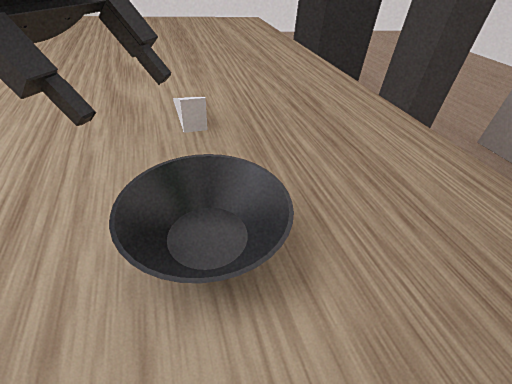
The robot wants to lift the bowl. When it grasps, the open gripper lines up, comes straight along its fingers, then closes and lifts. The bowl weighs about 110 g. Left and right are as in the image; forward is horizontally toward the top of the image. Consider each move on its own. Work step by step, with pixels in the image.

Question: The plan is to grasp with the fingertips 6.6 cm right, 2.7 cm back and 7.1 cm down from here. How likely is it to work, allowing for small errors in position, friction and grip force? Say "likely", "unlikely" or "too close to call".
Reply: Open fingertips: (197, 225) and (238, 172)
Their height above the table: 3.0 cm
Way in: a finger hits the bowl at (220, 157).
Answer: unlikely

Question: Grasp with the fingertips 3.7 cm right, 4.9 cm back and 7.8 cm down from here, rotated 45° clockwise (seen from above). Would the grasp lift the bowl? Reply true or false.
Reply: Open fingertips: (132, 231) and (224, 208)
Their height above the table: 2.4 cm
Way in: a finger hits the bowl at (124, 193).
Answer: false

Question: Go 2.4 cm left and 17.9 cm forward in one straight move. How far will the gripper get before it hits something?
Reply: Path of the gripper's tip: (132, 97) to (160, 36)
Height above the table: 10.2 cm to 10.2 cm
Nothing is in the way.
Answer: All the way
